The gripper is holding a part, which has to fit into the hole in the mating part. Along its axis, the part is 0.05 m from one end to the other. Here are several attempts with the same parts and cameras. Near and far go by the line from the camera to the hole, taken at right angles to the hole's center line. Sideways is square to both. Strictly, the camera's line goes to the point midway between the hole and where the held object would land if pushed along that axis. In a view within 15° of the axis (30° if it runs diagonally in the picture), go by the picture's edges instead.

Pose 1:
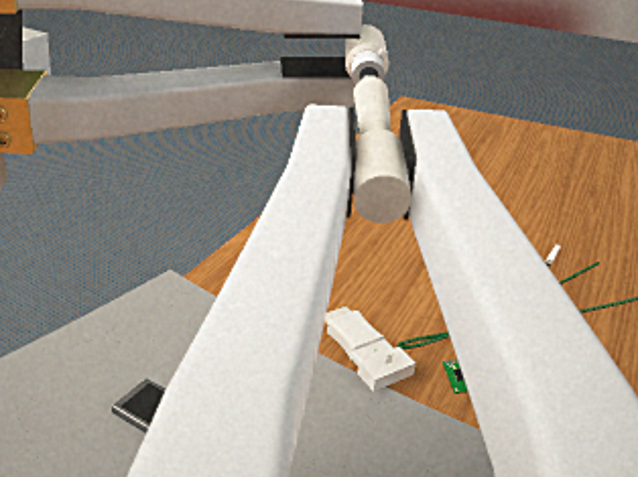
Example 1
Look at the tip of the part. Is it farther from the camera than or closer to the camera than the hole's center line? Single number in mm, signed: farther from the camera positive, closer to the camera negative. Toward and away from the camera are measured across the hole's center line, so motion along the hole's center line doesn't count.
0.0

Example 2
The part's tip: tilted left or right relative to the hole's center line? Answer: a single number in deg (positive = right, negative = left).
0.0

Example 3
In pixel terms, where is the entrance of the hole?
(368, 76)

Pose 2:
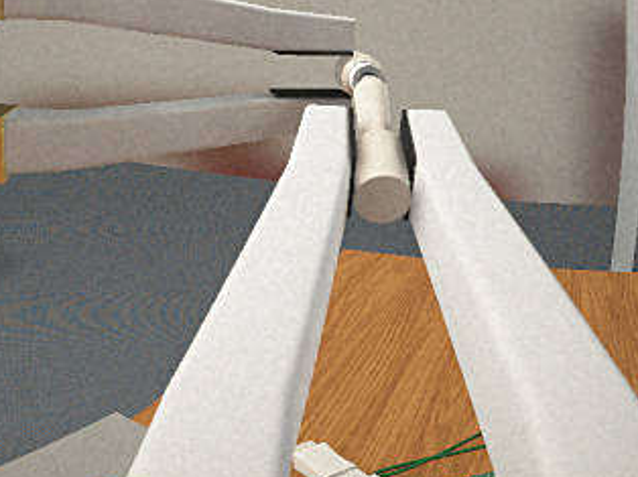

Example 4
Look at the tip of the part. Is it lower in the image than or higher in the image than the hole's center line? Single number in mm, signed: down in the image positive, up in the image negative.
0.1

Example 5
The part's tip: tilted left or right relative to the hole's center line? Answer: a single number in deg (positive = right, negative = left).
6.4

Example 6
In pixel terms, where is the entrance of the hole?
(368, 81)

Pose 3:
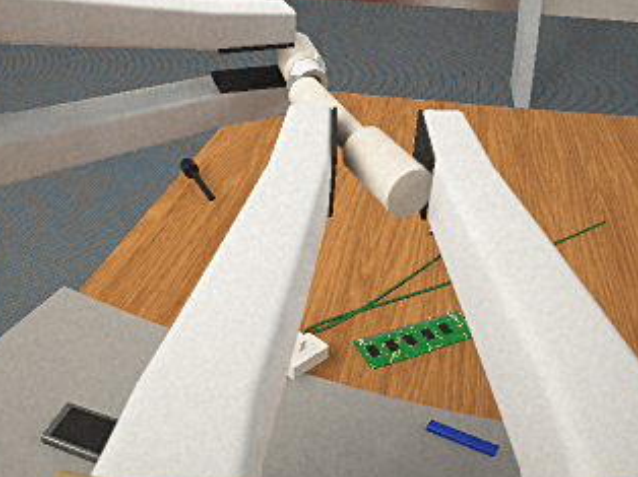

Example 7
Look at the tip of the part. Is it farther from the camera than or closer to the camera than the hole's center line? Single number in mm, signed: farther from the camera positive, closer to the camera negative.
-6.0

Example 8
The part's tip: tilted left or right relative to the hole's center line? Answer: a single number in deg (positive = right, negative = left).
-10.2

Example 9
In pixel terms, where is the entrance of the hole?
(312, 84)

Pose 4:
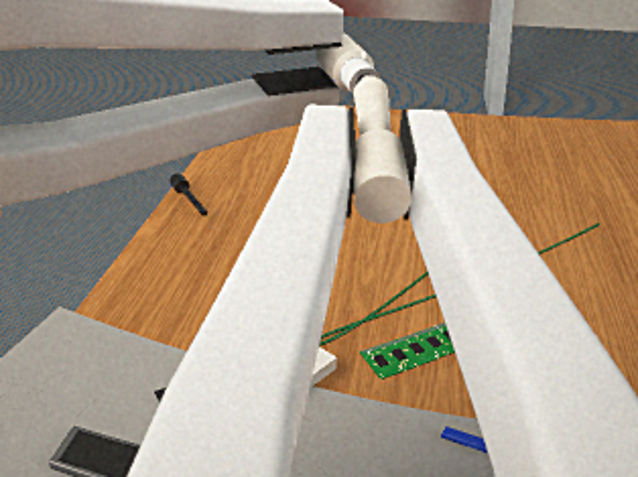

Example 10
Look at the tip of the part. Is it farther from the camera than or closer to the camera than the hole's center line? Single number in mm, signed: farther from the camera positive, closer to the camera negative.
-0.7

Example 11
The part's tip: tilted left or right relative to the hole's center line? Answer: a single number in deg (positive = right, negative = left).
13.9

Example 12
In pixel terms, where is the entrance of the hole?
(365, 83)

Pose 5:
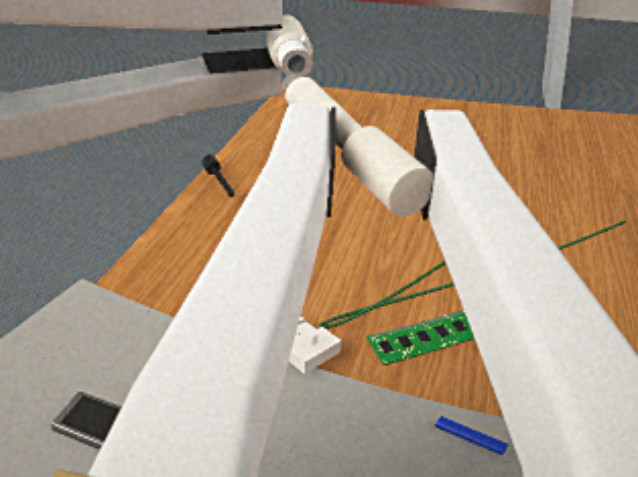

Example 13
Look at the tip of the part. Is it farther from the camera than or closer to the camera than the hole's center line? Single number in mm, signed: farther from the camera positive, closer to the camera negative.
-1.5

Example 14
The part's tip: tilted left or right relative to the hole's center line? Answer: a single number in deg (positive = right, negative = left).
-14.5

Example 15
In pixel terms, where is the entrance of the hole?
(297, 64)
